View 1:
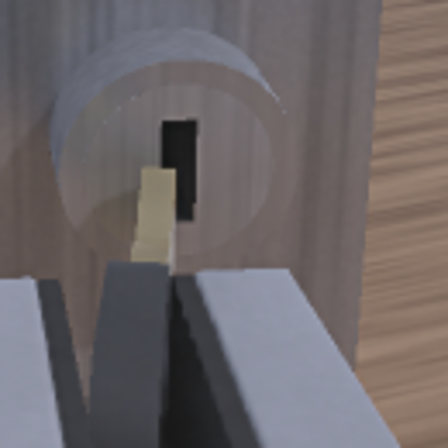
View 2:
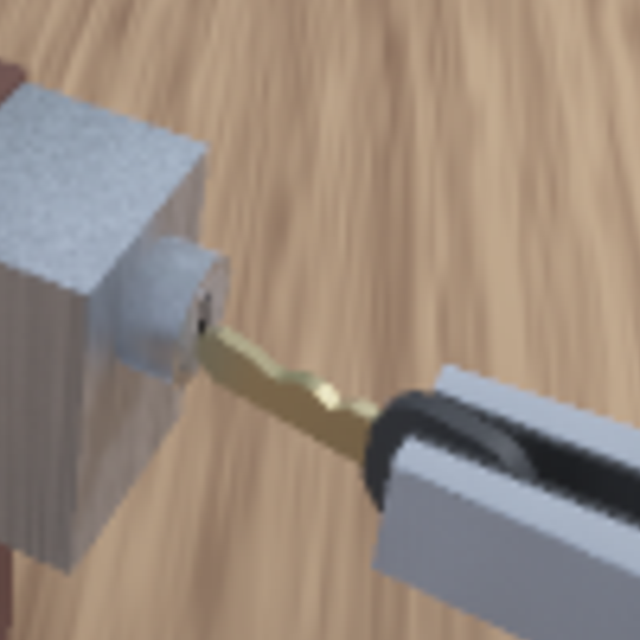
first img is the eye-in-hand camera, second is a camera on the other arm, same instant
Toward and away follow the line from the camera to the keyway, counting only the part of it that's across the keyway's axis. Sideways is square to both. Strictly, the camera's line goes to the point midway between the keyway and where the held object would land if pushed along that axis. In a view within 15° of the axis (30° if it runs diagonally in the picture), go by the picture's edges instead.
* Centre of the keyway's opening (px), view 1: [178, 171]
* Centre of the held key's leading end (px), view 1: [159, 199]
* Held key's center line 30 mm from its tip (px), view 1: [137, 410]
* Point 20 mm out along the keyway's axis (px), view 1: [230, 296]
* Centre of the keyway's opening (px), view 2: [203, 321]
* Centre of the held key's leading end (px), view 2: [199, 341]
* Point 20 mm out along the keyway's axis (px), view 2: [350, 379]
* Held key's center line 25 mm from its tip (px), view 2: [369, 436]
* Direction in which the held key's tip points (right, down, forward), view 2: [-0.75, -0.37, 0.54]
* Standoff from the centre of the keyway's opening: 0.4 mm
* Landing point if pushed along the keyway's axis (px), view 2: [197, 340]
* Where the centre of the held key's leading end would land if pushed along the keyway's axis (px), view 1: [159, 197]
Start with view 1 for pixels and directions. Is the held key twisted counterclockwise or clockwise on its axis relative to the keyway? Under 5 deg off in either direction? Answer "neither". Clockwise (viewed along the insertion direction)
neither
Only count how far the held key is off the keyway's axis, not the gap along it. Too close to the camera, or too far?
Too far.
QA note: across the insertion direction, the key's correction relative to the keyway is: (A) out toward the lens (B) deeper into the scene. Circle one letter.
A
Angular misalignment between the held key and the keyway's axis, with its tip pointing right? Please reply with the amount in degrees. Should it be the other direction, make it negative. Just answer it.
10
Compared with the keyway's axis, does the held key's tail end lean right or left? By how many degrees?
Left, 10 deg
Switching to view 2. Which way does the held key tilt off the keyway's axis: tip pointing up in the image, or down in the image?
Up
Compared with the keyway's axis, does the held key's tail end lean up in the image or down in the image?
Down
